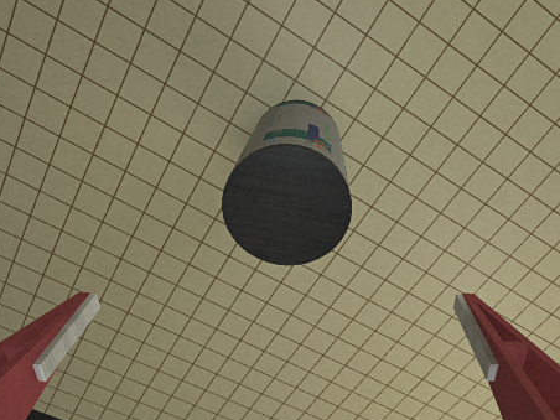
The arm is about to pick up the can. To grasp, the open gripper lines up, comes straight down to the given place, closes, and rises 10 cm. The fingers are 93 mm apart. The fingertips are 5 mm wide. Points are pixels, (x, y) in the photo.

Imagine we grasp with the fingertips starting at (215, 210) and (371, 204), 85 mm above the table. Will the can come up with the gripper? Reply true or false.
true
